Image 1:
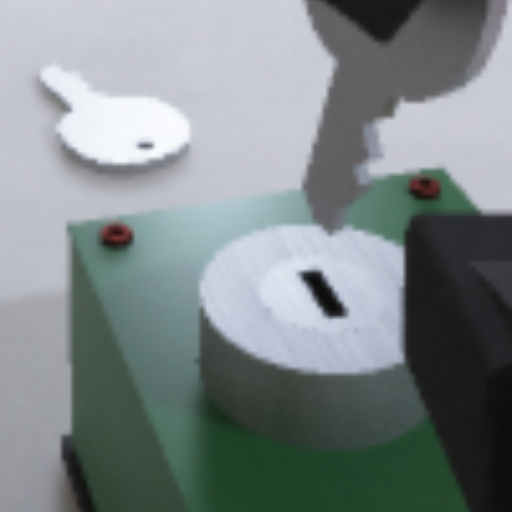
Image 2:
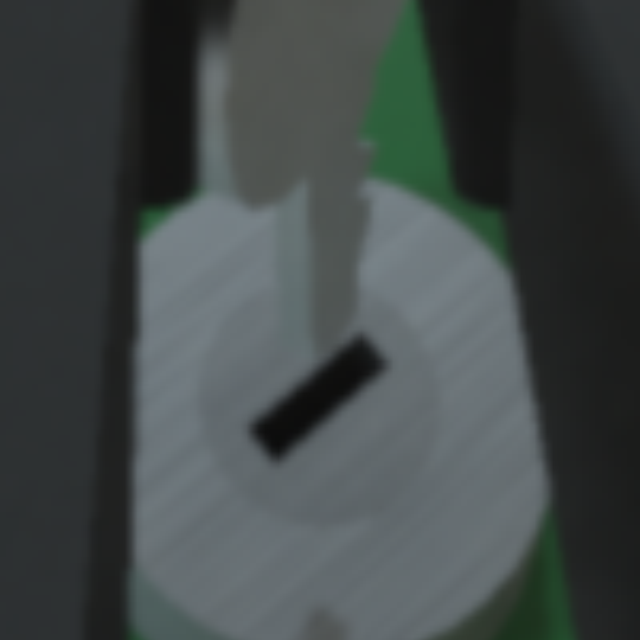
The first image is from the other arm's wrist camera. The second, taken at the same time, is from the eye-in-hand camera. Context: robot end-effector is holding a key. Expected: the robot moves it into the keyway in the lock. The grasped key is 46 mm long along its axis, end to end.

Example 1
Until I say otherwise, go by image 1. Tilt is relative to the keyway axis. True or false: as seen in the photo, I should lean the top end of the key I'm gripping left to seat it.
True
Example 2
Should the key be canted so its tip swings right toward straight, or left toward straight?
Right
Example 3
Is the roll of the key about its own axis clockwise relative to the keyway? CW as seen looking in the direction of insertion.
no
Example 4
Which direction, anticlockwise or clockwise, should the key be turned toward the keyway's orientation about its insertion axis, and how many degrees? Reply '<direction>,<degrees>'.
clockwise,21.9
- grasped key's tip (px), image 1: (328, 226)
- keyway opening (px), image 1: (322, 293)
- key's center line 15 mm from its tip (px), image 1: (359, 115)
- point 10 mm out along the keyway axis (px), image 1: (327, 221)
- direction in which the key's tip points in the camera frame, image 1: [-0.17, 0.90, 0.41]
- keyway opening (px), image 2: (319, 397)
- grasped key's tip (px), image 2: (331, 322)
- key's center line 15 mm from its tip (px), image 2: (327, 155)
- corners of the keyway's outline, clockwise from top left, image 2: (244, 428), (361, 329), (392, 366), (275, 467)
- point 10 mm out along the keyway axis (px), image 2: (327, 323)
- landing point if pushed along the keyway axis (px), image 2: (323, 392)
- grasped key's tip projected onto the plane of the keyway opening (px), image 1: (323, 295)
